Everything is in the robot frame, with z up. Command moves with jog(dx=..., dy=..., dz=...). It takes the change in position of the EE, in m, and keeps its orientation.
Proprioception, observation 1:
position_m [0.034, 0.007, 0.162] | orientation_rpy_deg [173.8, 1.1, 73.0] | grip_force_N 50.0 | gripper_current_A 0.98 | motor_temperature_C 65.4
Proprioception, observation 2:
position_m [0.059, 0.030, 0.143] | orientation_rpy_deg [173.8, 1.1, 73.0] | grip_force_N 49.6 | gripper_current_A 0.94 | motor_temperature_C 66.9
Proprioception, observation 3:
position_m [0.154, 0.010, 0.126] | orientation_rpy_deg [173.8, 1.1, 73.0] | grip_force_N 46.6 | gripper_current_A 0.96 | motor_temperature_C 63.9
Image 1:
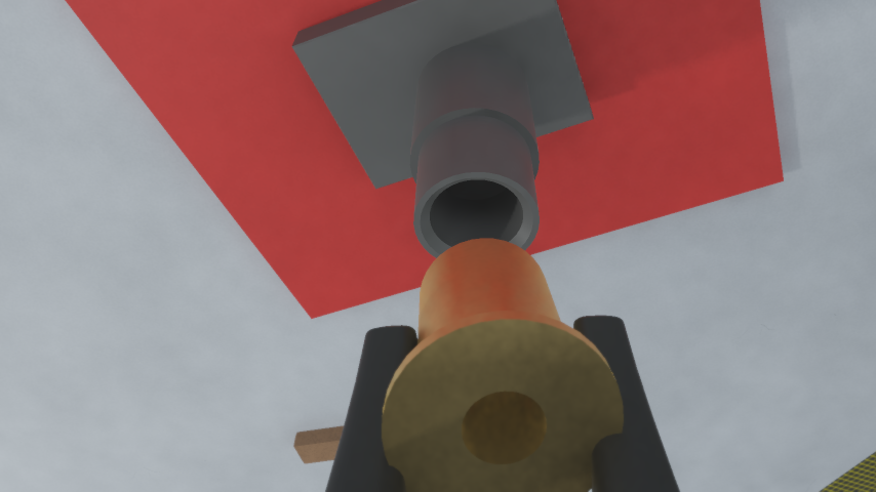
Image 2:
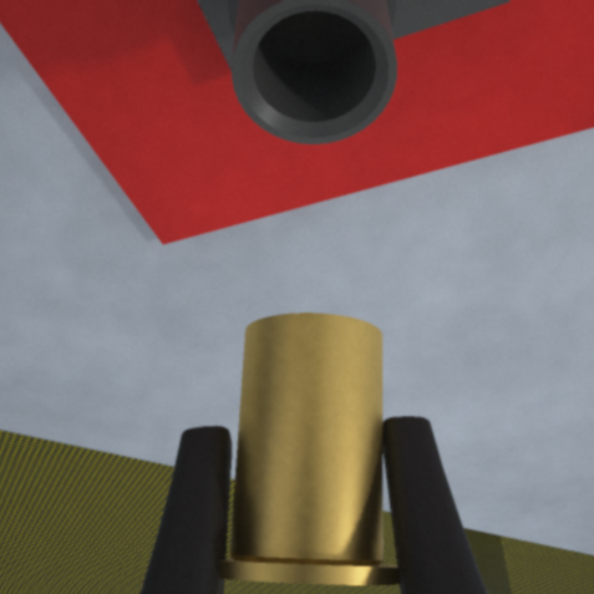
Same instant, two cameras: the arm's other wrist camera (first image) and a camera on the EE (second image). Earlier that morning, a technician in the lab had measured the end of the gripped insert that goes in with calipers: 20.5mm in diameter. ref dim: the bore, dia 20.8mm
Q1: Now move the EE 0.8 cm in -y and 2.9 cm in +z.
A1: jog(dx=0.000, dy=-0.008, dz=0.029)

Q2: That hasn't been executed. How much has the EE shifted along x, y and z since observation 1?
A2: [0.120, 0.003, -0.036]

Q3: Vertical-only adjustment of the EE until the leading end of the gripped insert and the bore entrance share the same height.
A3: jog(dx=0.000, dy=0.000, dz=-0.040)
